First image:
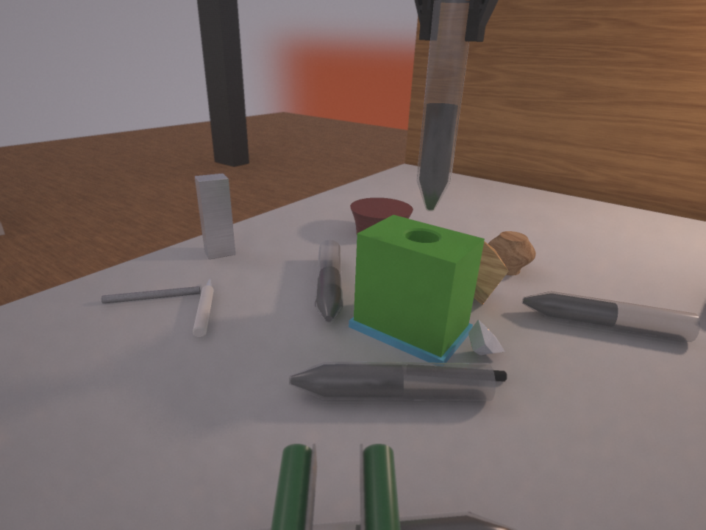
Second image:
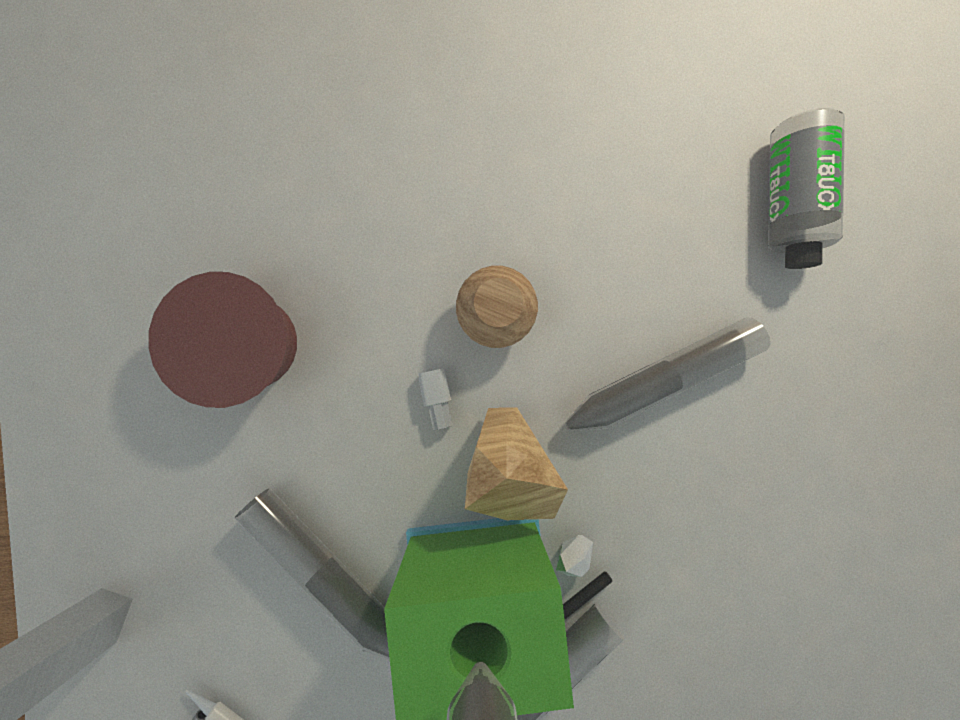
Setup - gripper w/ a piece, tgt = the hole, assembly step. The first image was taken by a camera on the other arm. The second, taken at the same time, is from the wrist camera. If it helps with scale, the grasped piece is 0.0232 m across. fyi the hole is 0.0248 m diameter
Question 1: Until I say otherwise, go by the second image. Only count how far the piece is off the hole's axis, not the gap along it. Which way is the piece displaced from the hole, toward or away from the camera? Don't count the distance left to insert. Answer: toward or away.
toward
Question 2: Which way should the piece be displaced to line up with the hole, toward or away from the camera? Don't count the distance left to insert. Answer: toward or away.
away
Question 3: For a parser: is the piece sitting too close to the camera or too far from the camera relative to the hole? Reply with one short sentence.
It is too close to the camera.
